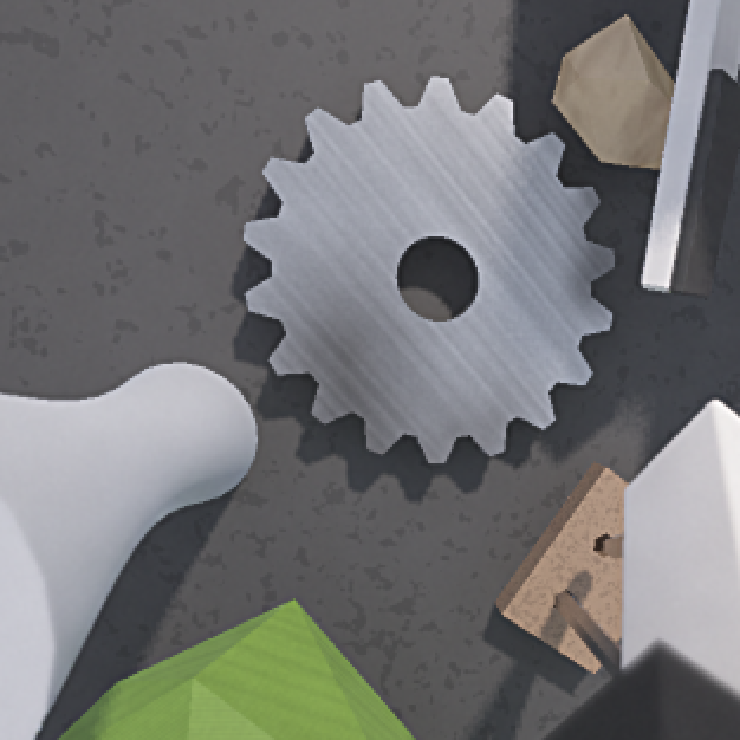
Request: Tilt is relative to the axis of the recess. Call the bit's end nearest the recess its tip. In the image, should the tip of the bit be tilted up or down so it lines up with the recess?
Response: up
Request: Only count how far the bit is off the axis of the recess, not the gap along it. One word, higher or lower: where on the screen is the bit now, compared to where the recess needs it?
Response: higher
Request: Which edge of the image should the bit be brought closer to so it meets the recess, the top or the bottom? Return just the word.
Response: bottom
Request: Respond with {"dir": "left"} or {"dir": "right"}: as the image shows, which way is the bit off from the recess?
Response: {"dir": "left"}
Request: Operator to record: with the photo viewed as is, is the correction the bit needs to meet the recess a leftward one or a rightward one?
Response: Rightward
